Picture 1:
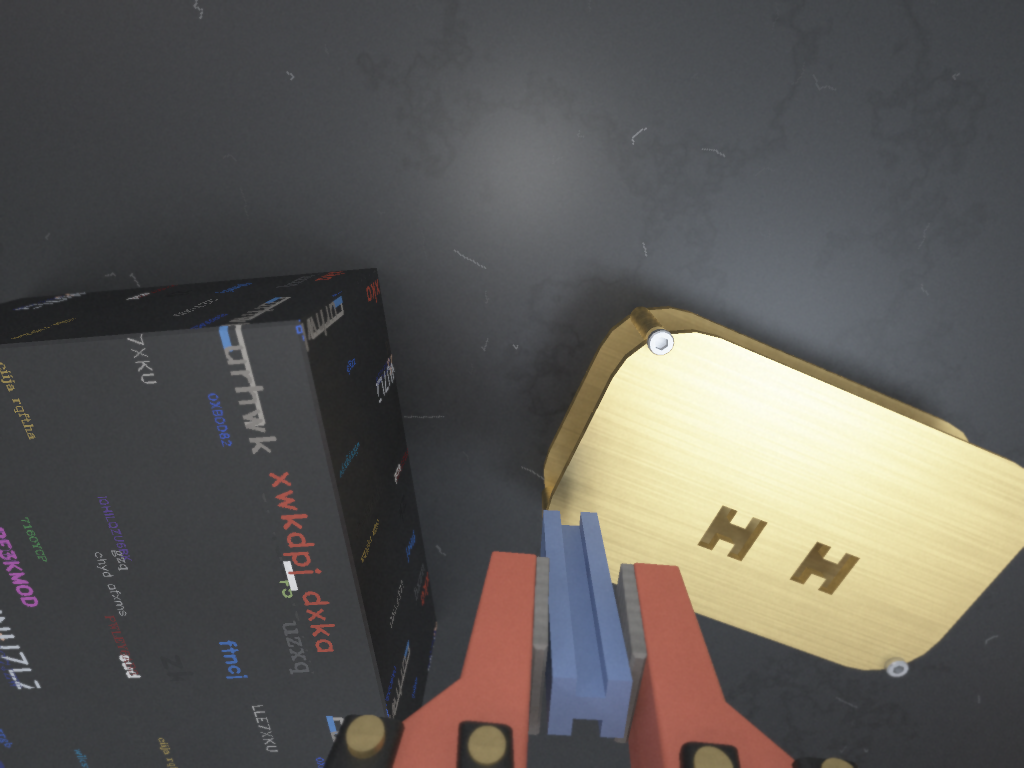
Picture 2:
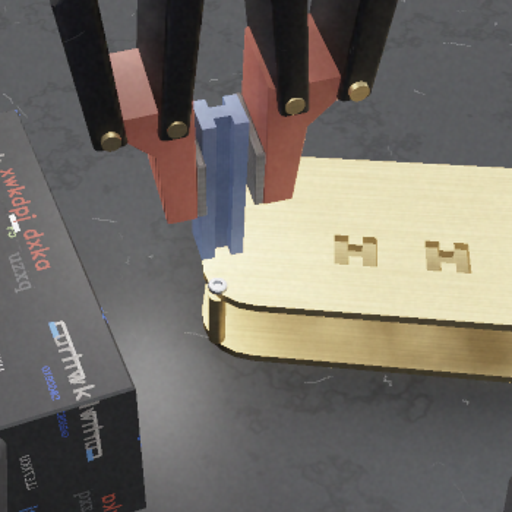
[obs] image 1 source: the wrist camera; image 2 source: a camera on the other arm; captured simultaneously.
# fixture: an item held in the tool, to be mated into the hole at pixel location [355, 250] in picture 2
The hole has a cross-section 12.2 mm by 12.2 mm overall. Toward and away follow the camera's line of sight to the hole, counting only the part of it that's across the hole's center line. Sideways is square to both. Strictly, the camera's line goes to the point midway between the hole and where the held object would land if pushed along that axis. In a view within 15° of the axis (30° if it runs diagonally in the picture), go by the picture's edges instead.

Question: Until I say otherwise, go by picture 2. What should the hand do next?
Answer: Turn the item 20° clockwise, as seen from its tail end. Shift the item 39 mm right and 11 mm away from the camera. Then push it straight in.

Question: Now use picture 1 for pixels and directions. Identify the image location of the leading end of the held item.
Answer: (568,533)

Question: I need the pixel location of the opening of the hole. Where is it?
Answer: (732,533)

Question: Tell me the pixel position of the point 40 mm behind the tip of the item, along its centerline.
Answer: (585,682)

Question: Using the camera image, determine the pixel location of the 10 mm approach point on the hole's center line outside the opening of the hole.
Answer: (747,560)

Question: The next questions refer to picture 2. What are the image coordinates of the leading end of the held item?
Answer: (217,242)

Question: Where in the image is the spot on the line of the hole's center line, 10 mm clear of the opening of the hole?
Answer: (360,225)

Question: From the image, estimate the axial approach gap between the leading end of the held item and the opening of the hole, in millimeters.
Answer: 9 mm

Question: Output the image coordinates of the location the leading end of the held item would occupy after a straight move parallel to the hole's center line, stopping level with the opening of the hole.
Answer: (216,265)

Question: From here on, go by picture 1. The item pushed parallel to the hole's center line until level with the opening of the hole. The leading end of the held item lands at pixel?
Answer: (565,511)

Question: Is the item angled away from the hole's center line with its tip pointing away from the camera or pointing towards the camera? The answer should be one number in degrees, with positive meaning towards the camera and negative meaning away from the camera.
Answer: 0
